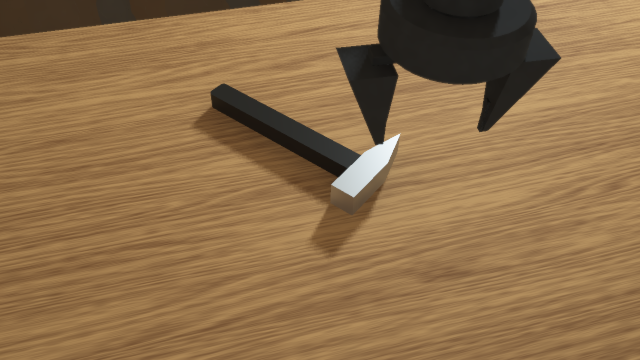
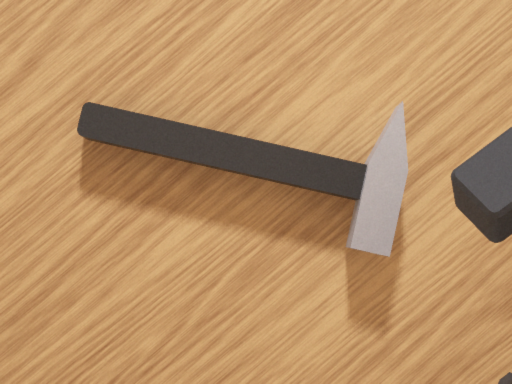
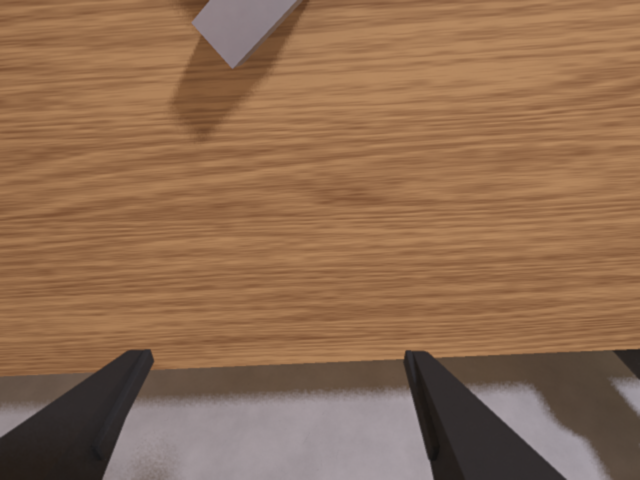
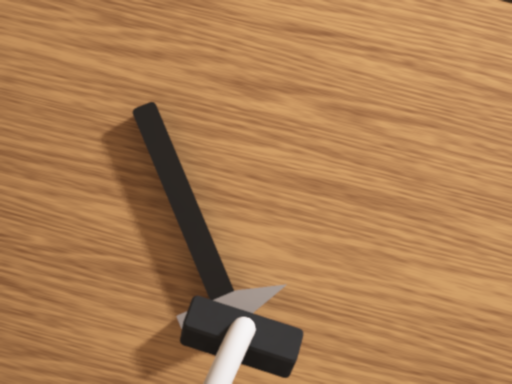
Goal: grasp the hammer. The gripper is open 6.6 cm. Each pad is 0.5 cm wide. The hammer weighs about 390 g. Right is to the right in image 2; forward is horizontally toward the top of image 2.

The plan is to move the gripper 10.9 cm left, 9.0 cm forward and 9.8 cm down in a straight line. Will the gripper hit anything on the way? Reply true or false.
false
